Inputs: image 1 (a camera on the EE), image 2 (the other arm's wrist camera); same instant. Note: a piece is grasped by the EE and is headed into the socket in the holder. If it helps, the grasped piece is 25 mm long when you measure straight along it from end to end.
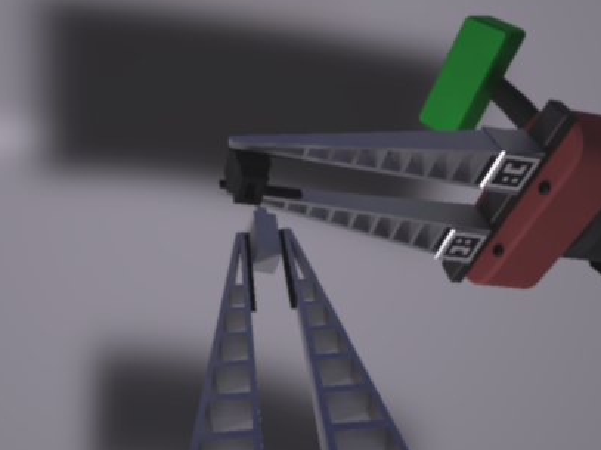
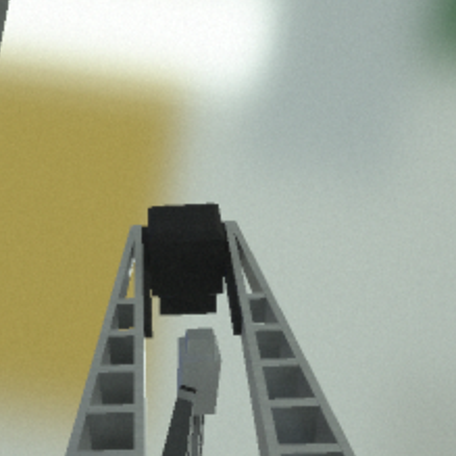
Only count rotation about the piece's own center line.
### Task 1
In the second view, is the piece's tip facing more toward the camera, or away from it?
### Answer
Toward

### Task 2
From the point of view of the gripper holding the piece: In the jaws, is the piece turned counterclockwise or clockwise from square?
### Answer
Clockwise

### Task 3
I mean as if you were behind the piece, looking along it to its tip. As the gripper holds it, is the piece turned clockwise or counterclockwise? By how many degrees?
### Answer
Clockwise, 21.2°

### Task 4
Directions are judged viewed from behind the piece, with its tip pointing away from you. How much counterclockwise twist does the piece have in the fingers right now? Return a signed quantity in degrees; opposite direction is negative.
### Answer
-21.2
